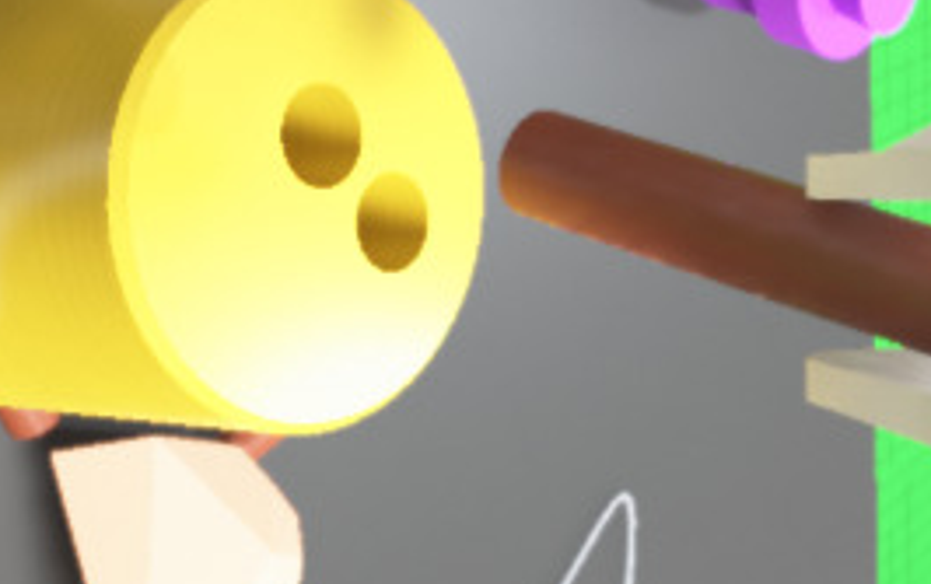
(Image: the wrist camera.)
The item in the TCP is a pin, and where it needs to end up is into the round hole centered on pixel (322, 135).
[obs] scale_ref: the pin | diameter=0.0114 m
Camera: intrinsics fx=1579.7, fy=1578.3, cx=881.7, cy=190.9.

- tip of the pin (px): x=537, y=162
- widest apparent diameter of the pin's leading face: 109 px
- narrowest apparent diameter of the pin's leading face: 71 px
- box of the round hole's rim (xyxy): [280, 82, 362, 189]
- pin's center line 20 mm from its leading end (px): x=689, y=211
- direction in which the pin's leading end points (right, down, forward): [-0.85, -0.25, 0.47]
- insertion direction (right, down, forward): [-0.90, 0.00, 0.45]
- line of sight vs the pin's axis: 50°
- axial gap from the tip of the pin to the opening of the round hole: 25.5 mm
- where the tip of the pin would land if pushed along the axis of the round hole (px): x=354, y=163
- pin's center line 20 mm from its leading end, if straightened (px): x=700, y=161
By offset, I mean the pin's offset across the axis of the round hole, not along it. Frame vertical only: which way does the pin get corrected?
Toward the top
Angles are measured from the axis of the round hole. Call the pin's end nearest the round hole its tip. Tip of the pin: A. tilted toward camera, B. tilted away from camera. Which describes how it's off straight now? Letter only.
B
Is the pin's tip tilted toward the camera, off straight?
No.
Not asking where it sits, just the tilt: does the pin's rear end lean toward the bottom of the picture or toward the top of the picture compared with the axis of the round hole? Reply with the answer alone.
down
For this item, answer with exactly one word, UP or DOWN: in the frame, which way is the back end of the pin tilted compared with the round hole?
DOWN
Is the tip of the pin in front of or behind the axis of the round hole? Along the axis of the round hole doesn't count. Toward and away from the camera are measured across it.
behind
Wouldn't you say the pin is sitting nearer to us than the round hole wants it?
No
